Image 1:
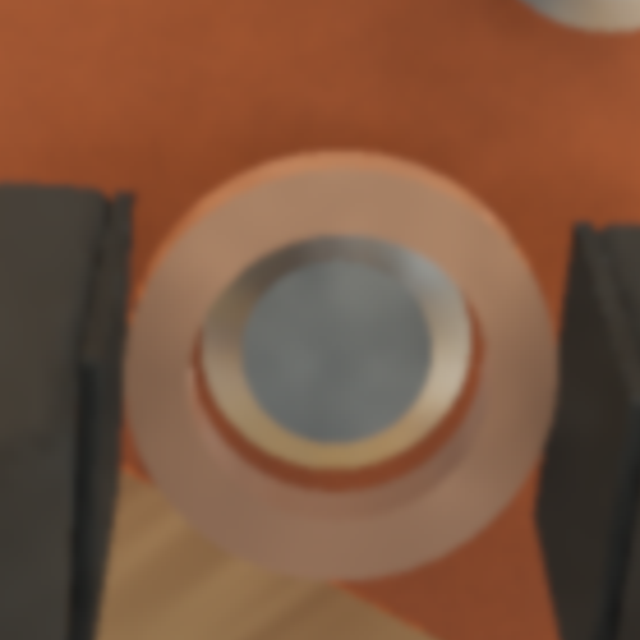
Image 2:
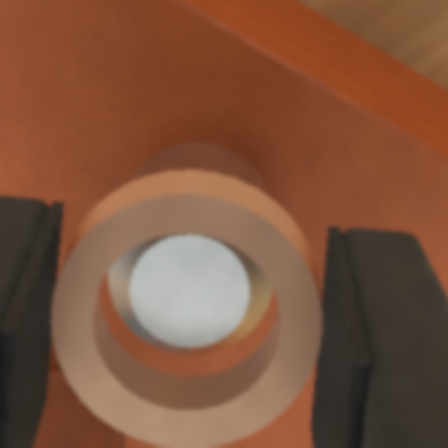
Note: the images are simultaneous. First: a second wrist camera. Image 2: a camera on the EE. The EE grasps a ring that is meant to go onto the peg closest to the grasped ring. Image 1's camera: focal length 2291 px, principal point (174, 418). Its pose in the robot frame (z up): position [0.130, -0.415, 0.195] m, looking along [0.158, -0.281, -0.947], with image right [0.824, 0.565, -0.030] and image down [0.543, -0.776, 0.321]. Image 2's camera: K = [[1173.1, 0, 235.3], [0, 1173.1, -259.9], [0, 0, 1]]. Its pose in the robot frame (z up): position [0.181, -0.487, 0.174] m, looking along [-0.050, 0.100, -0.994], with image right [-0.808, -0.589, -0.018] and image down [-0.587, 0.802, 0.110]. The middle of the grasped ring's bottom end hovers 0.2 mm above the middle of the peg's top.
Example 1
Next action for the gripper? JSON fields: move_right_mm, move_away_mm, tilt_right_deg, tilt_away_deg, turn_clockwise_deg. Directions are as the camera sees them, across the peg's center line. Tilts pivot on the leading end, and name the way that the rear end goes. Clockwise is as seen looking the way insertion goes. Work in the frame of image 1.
{"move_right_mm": 0.0, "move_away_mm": -0.1, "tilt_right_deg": 0, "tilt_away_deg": 0, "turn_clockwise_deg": 0}
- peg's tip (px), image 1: (336, 353)
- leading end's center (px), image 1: (336, 355)
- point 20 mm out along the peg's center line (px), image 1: (354, 494)
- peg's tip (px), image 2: (189, 291)
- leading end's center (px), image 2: (189, 292)
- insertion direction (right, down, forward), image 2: [0.02, -0.11, 0.99]
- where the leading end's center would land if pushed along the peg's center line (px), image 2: (189, 290)
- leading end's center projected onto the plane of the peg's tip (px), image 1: (336, 354)
